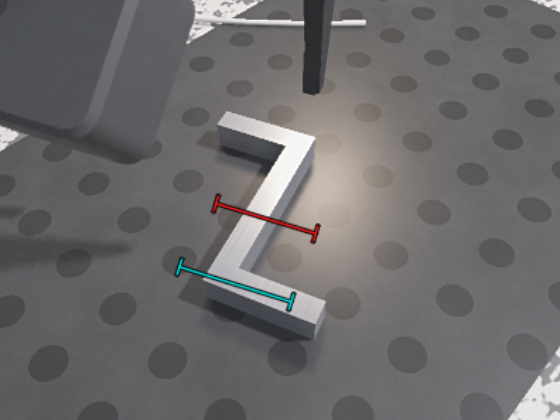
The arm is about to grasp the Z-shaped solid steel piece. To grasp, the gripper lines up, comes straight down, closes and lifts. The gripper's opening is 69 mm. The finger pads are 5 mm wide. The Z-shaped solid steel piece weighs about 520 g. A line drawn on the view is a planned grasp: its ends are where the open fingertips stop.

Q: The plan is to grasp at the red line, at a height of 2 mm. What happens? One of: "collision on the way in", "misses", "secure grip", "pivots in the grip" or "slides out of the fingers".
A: secure grip
